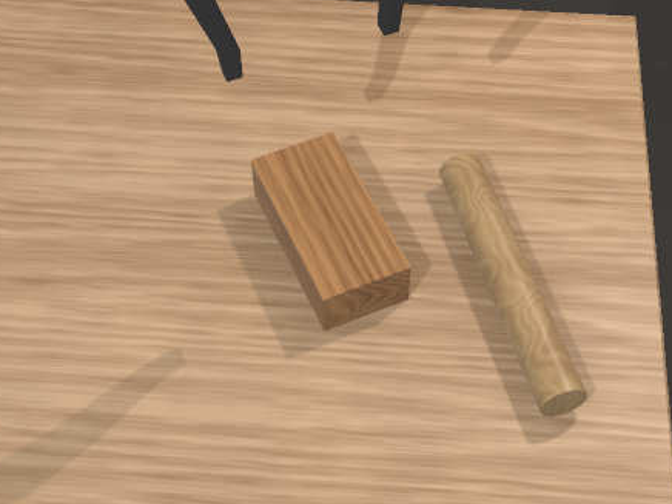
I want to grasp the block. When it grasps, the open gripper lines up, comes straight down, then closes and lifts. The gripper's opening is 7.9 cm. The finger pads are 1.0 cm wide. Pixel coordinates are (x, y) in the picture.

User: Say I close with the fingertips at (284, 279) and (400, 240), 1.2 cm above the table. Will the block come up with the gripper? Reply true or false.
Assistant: true
